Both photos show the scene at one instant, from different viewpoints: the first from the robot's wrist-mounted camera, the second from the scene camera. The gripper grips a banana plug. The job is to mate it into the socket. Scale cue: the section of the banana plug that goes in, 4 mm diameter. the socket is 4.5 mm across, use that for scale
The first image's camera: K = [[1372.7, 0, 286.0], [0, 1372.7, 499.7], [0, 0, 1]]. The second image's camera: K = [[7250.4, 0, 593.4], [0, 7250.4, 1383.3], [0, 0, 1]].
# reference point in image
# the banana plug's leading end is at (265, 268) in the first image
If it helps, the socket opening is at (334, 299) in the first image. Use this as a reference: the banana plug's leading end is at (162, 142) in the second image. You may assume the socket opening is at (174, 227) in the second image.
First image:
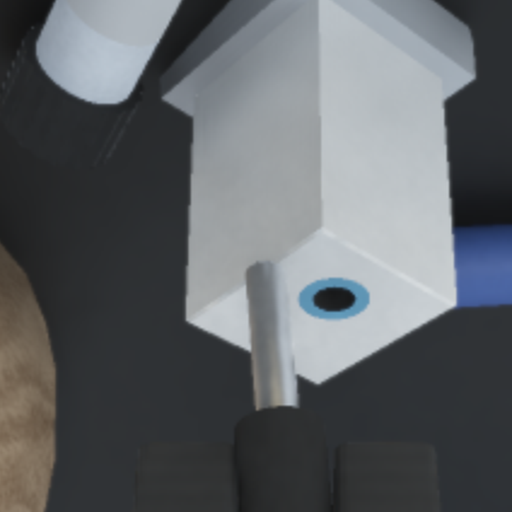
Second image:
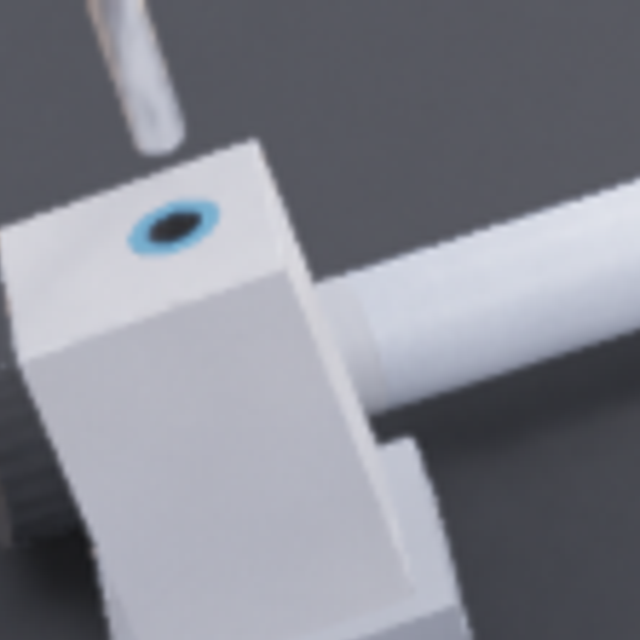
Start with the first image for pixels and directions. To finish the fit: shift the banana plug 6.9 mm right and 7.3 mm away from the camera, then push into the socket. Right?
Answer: Not yet. Tilt the banana plug's tail end 4.5 degrees left, pivoting on its tip. Then make that move, and push it straight in.

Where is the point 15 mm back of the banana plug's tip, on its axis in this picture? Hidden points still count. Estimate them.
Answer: (276, 401)

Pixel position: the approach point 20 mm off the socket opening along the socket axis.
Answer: (337, 471)

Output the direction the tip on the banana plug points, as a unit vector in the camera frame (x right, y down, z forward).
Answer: [-0.08, -0.89, 0.45]

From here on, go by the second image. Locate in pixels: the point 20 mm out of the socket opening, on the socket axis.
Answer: (84, 3)

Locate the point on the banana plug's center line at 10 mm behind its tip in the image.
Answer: (125, 34)

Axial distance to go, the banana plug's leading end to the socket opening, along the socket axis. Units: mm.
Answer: 1.5 mm

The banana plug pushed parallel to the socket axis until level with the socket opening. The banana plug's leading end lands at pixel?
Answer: (168, 158)

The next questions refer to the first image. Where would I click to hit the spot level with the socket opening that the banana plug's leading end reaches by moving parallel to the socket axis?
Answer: (265, 256)
